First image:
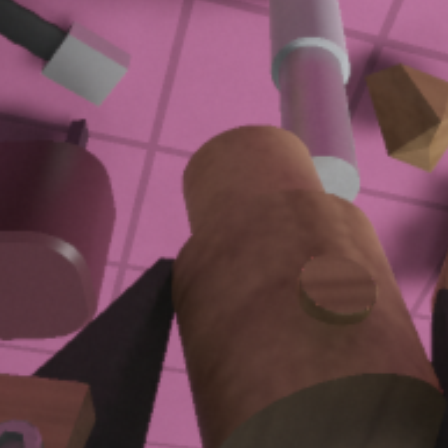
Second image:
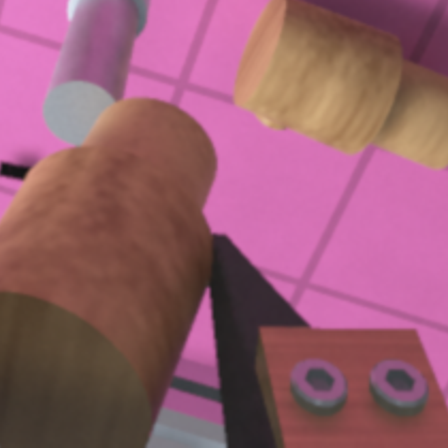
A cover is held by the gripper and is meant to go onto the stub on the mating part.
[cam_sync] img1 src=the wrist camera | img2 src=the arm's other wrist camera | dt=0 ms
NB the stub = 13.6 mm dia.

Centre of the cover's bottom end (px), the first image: (247, 176)
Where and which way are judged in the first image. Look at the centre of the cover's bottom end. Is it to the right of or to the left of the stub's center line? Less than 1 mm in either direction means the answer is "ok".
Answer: Left
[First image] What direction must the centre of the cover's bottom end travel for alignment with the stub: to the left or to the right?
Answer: Right
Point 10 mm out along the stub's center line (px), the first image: (325, 225)
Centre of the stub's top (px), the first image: (321, 185)
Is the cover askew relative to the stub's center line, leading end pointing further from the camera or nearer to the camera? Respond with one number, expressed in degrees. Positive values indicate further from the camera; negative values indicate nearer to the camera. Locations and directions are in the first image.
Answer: -1
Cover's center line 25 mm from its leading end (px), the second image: (105, 249)
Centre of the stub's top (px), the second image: (80, 114)
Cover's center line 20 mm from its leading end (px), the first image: (274, 263)
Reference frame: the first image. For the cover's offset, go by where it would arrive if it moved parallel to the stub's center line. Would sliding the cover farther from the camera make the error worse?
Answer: No
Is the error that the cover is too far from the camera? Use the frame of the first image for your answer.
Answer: No
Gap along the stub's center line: 2.8 mm
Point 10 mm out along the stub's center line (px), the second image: (71, 149)
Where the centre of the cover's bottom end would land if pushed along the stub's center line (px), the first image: (247, 165)
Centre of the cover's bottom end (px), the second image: (153, 152)
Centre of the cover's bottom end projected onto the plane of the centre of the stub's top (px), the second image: (155, 142)
